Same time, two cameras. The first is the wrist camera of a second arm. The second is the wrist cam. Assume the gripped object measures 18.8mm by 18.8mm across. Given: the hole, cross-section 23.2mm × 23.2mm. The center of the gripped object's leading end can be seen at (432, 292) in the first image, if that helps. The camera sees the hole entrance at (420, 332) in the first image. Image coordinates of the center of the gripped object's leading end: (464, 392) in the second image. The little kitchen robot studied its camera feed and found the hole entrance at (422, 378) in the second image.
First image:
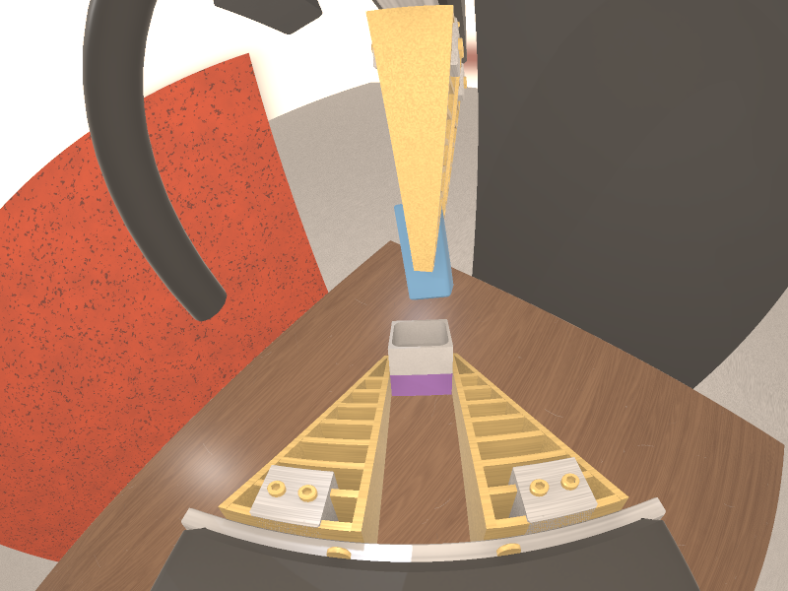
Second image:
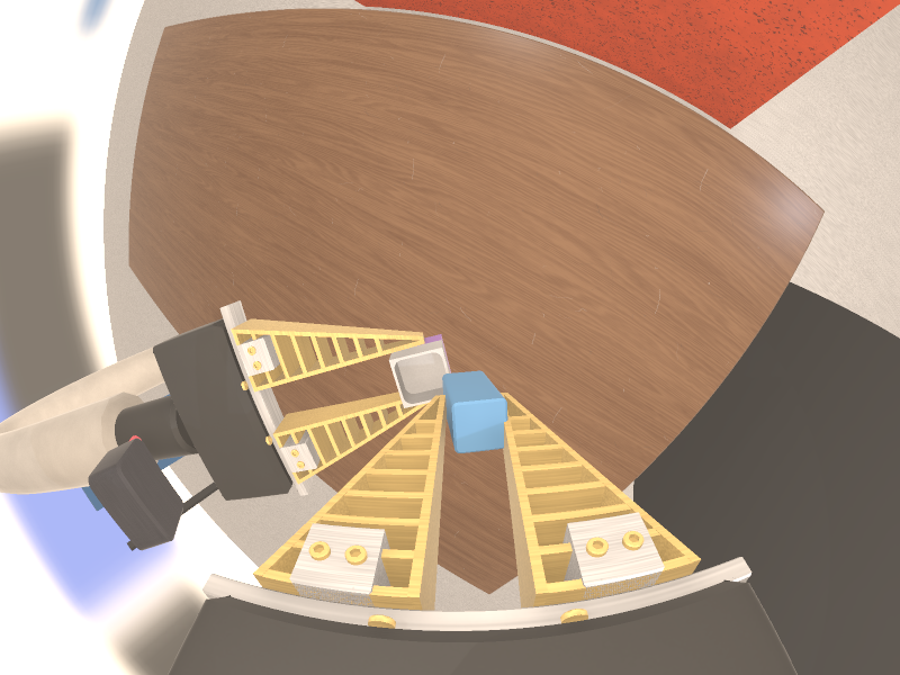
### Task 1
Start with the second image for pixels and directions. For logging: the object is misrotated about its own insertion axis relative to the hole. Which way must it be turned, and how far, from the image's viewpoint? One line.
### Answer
counterclockwise 11 degrees
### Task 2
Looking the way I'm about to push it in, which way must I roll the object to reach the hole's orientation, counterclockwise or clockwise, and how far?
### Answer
Counterclockwise, 11°.
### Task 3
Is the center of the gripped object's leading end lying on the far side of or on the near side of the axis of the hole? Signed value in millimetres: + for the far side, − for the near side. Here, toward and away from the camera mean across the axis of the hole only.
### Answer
3
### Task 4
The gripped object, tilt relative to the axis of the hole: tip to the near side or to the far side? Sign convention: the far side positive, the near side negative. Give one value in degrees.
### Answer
8
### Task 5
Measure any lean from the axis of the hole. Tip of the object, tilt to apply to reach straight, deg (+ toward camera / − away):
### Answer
8°
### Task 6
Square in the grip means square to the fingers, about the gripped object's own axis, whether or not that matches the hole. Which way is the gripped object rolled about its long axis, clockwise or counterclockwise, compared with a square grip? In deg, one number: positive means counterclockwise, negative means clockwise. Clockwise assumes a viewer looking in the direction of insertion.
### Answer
1
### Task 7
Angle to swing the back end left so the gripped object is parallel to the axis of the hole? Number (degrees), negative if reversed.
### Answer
3
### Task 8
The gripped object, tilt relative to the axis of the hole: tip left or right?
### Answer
Left
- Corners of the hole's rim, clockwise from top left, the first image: (394, 322), (444, 320), (449, 345), (391, 347)
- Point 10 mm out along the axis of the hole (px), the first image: (419, 311)
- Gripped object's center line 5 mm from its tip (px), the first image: (431, 282)
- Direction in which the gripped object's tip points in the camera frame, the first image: [0.17, 0.95, 0.26]
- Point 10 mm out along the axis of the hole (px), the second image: (421, 387)
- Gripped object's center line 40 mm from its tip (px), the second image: (479, 424)
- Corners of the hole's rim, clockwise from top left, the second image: (392, 362), (440, 350), (451, 394), (405, 405)
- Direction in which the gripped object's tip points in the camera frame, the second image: [-0.11, -0.13, 0.98]
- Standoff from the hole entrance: 11 mm
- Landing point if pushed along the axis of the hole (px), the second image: (462, 382)
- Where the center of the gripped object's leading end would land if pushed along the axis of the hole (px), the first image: (433, 315)
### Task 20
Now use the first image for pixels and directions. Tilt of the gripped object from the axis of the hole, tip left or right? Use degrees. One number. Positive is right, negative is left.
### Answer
7
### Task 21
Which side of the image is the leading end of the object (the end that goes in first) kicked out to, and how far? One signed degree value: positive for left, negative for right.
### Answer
-7°
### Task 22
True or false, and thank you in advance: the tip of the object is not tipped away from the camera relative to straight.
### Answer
True
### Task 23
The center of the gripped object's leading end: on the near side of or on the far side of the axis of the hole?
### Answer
Far side
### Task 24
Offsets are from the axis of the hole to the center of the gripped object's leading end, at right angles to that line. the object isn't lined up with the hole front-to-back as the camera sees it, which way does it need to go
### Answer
forward, toward the camera
